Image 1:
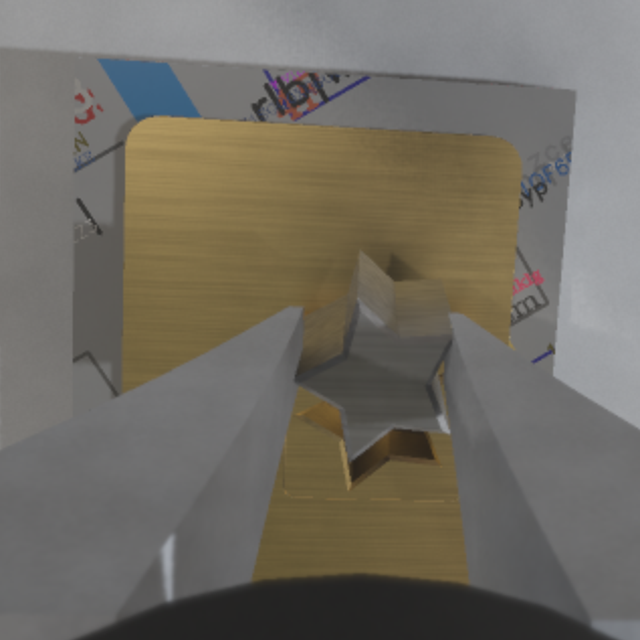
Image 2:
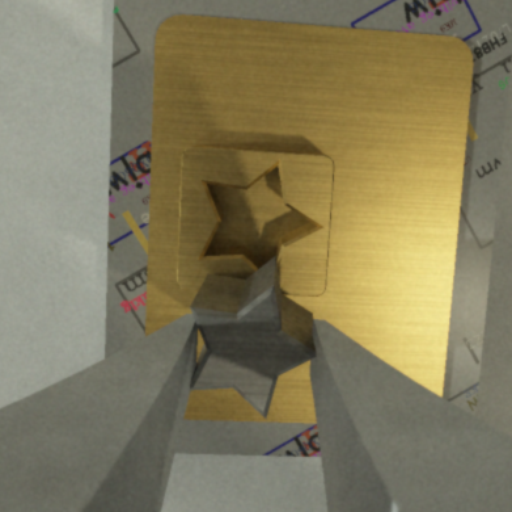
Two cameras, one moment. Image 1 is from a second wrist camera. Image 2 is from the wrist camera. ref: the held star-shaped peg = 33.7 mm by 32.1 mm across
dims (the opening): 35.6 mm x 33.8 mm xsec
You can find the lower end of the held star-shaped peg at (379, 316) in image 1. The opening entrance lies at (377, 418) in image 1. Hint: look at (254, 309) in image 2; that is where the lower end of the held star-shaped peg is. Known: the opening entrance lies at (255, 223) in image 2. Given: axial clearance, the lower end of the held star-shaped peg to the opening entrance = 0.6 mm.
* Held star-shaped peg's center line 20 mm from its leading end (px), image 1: (380, 344)
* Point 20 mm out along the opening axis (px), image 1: (376, 454)
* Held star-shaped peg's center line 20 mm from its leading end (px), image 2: (251, 327)
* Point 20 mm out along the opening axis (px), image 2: (254, 234)
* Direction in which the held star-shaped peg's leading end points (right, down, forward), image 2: [-0.06, -0.11, 0.99]
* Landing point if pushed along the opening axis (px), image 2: (254, 308)
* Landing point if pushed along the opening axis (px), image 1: (379, 316)
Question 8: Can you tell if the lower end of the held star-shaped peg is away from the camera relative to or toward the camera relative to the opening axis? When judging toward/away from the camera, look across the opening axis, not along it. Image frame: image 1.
Toward
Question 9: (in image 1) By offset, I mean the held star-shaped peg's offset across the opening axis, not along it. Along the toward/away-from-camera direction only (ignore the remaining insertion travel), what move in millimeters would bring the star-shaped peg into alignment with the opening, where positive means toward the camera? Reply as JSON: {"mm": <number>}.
{"mm": -26.2}
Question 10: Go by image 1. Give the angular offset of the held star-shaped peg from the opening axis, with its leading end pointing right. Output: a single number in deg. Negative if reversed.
-1
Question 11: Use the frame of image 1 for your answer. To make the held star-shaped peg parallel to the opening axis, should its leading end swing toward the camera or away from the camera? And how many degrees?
1° away
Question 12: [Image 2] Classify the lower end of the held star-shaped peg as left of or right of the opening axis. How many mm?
0.7 mm left
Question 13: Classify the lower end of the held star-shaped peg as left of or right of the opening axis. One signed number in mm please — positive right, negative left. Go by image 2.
-0.7
